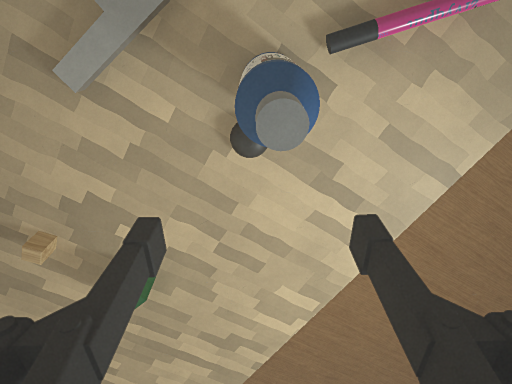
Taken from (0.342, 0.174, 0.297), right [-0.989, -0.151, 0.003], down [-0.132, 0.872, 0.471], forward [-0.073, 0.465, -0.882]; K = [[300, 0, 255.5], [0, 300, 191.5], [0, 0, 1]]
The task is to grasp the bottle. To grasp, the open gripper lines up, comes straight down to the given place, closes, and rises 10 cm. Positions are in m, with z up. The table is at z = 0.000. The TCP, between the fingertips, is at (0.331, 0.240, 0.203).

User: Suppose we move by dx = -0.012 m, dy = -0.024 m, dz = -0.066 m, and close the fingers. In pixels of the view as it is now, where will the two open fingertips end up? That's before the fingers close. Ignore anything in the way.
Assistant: (220, 127) and (352, 126)

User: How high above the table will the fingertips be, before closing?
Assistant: 0.137 m

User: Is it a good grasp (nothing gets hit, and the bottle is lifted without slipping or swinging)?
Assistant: Yes.

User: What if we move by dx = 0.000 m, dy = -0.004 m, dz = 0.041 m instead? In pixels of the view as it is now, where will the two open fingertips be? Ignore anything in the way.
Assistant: (120, 318) and (403, 315)

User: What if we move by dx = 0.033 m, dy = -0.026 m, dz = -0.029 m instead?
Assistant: (102, 133) and (272, 131)

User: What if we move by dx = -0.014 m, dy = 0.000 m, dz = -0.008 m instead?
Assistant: (205, 226) and (379, 224)

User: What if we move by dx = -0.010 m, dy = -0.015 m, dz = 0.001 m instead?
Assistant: (191, 204) and (390, 201)
